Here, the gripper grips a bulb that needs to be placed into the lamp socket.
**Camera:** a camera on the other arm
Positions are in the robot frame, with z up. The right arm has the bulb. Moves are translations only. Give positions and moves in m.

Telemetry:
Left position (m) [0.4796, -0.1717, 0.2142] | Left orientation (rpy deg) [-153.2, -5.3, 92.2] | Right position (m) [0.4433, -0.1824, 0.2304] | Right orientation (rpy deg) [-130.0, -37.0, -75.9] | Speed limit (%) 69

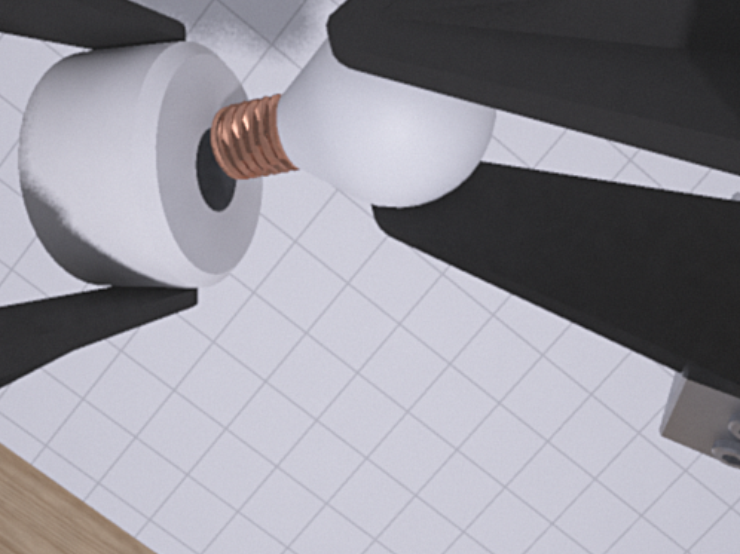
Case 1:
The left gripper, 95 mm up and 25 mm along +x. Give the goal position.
[0.5046, -0.1717, 0.3092]

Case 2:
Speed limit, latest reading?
69%
